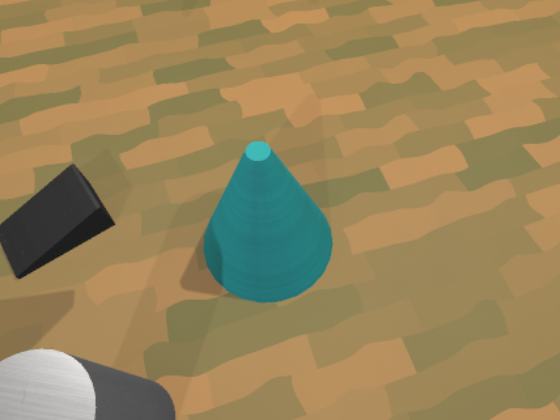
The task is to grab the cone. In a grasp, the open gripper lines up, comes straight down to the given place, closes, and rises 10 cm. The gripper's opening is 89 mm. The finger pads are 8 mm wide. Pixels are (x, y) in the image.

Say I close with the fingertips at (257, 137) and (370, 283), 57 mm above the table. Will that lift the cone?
No.
